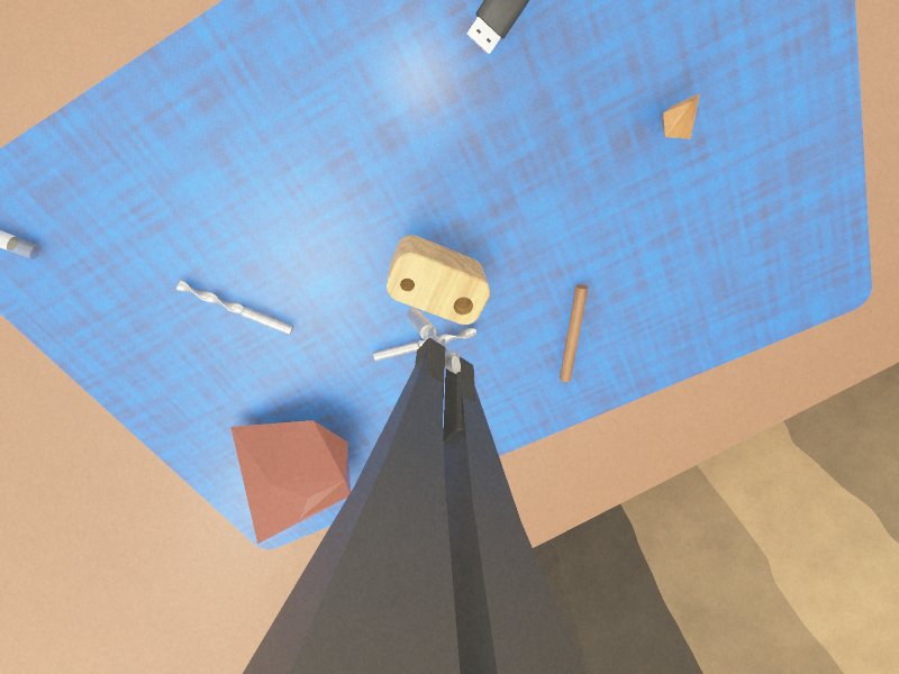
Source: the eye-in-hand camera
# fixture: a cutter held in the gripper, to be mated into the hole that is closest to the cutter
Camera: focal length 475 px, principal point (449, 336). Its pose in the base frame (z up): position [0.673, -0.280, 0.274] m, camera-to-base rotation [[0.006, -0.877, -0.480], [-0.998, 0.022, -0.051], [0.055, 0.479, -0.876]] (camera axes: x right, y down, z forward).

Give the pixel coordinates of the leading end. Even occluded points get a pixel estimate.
(412, 314)
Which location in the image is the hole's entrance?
(407, 284)
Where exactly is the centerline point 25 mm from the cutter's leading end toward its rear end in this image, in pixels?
(425, 329)
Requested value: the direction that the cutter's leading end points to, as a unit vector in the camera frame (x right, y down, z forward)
[-0.28, -0.28, 0.92]
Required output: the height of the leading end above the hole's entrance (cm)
4.26
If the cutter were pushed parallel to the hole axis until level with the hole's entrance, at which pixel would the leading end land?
(413, 280)
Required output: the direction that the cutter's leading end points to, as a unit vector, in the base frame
[-0.19, 0.22, -0.96]
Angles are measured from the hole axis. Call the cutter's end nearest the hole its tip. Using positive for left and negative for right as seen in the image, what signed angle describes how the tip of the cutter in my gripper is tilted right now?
12°
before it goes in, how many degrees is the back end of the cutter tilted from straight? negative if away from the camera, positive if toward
+12°
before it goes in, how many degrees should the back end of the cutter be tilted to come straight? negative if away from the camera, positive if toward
-12°
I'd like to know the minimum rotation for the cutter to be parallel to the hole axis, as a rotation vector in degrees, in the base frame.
[-13, -11, 0]
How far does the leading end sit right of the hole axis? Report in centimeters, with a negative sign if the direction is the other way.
0.34
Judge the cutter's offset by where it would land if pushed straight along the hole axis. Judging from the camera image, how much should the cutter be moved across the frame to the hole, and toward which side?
3.4 mm toward the left
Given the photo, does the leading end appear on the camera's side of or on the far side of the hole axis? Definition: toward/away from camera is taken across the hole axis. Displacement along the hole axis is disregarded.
Camera's side
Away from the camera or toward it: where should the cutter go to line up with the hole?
Away from it
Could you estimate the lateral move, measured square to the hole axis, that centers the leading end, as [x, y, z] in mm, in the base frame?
[-2.7, 3.6, 0.0]
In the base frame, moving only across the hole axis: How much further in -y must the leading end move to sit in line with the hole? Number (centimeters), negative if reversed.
-0.36
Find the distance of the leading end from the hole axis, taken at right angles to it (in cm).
0.45
